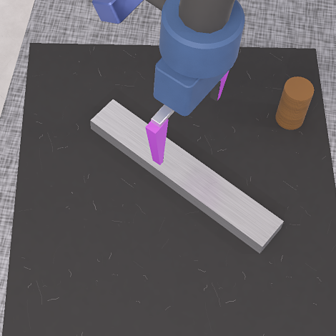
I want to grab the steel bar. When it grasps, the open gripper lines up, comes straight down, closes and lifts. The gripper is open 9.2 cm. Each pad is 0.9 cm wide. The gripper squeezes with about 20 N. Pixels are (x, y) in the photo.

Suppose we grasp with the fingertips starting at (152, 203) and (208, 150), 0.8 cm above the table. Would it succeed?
Yes
